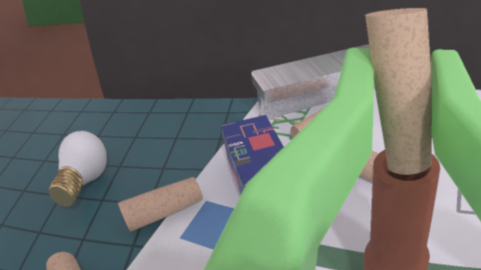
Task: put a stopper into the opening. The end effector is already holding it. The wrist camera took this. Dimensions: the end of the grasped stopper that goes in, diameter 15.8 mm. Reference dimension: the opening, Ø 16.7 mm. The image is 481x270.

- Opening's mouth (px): [406, 164]
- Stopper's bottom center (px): [409, 164]
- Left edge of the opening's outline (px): [382, 162]
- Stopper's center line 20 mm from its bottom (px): [404, 100]
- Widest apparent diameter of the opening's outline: 48 px
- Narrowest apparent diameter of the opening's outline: 31 px
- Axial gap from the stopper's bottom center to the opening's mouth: 13 mm
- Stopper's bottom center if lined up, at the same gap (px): [409, 133]
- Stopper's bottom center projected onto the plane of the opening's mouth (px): [406, 195]

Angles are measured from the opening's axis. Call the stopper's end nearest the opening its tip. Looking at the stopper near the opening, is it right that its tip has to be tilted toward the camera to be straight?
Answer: No

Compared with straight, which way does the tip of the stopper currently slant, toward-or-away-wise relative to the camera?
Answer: Toward the camera

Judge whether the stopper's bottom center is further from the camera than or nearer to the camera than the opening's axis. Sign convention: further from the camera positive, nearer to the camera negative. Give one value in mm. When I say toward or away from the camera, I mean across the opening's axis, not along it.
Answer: -15

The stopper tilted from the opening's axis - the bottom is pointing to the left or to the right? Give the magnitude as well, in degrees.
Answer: Right, 9 degrees

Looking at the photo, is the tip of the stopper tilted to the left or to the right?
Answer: To the right.
